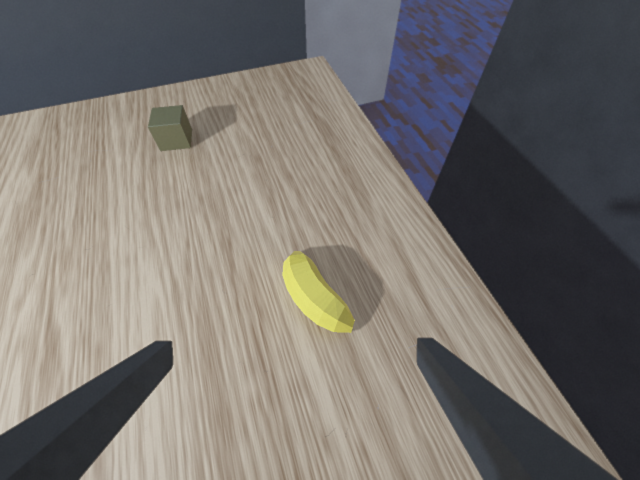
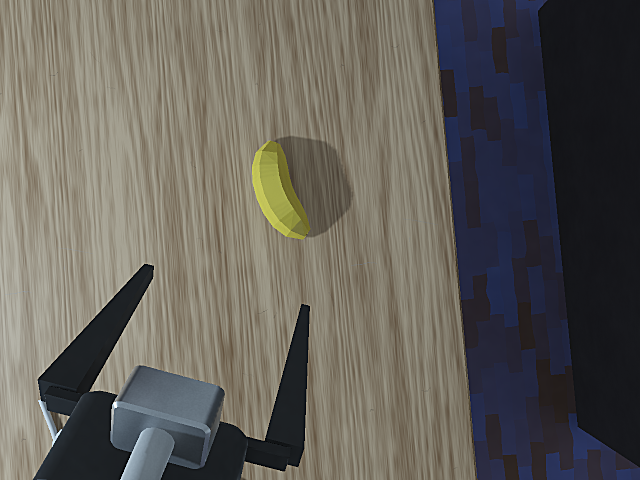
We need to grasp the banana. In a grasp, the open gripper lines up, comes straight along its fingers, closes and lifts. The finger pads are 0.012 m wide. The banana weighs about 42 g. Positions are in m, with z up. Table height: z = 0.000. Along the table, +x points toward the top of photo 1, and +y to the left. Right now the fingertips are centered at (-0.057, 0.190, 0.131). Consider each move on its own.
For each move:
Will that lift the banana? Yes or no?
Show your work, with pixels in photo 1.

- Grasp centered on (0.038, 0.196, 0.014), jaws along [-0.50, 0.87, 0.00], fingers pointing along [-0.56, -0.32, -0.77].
Open fingertips: (248, 302) and (348, 251)
Their height above the table: 0.014 m
Way in: clear.
The fingers overlap it by 0.017 m from their tips.
Width at the pads: 0.031 m
Once gripped, the pads press on it about 10° from head-on.
Weight: about 42 g
Center of mass: (312, 290)
The pads can hold that.
Answer: Yes

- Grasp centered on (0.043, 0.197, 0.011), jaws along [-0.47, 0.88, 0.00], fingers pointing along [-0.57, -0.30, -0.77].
Open fingertips: (248, 296) and (348, 250)
Their height above the table: 0.011 m
Way in: clear.
The fingers overlap it by 0.017 m from their tips.
Width at the pads: 0.030 m
Once gripped, the pads press on it about 10° from head-on.
Weight: about 42 g
Center of mass: (312, 290)
The pads can hold that.
Answer: Yes

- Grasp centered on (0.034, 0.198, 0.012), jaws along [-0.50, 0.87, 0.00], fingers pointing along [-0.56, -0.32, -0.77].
Open fingertips: (247, 307) and (347, 255)
Their height above the table: 0.012 m
Way in: clear.
The fingers overlap it by 0.019 m from their tips.
Width at the pads: 0.031 m
Once gripped, the pads press on it about 5° from head-on.
Weight: about 42 g
Center of mass: (312, 290)
The pads can hold that.
Answer: Yes
